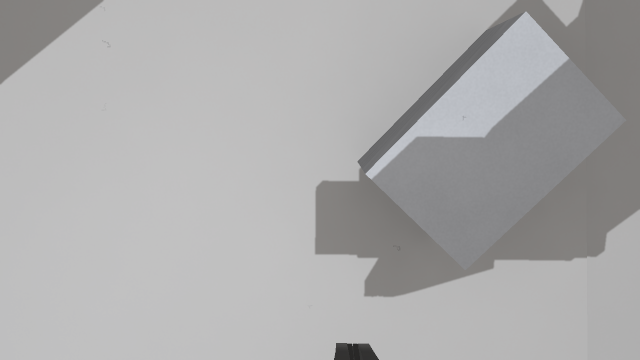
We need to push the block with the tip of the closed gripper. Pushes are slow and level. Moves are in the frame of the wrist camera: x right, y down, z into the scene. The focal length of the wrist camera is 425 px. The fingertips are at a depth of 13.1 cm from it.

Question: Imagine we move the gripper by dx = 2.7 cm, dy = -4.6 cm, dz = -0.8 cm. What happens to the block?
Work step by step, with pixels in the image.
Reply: The push goes from (352, 350) to (448, 202).
In the image, it goes mostly up.
The center of mass is at (476, 143). Projected to the push's height, it's at (488, 146).
The push's line passes through the center of mass.
Pushing up, through the center of mass, slides it with almost no turn.
Answer: It slides along with almost no turn.
